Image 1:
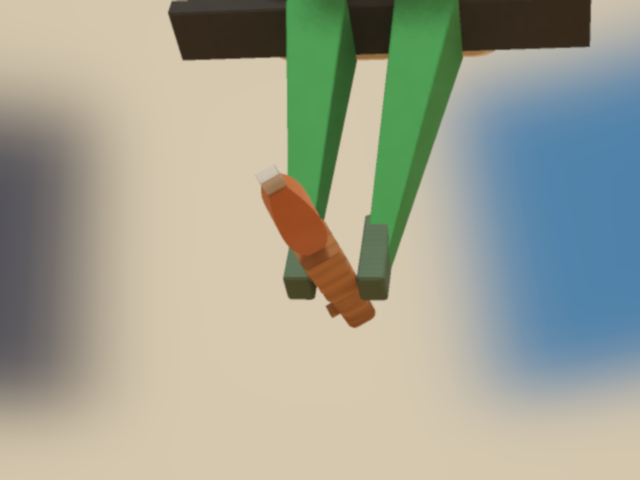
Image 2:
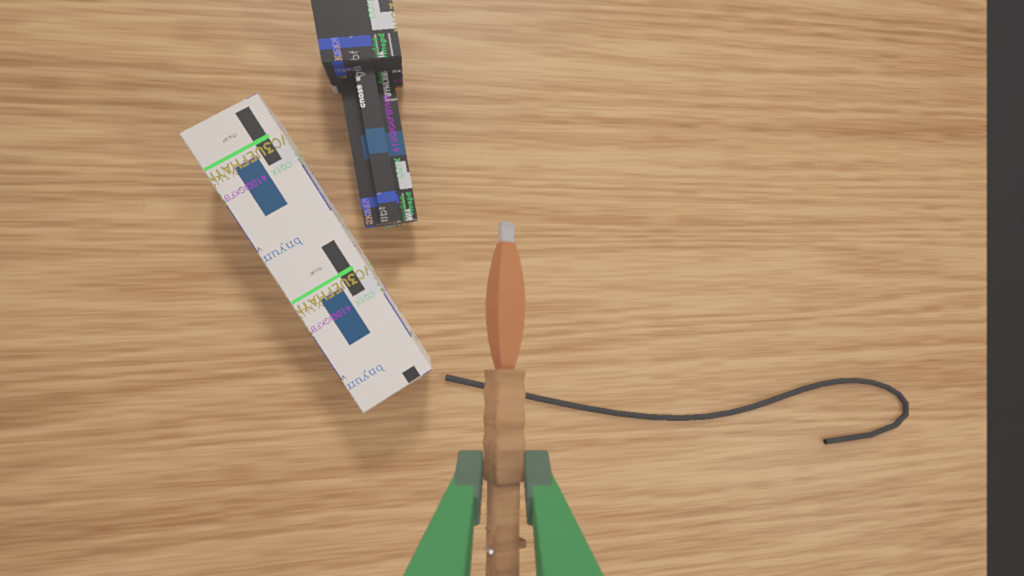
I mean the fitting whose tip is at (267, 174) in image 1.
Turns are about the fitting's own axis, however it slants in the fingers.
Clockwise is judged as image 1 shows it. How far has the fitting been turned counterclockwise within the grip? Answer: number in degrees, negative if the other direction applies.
31

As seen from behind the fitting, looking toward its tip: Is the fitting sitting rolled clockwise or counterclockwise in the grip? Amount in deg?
Clockwise, 31°
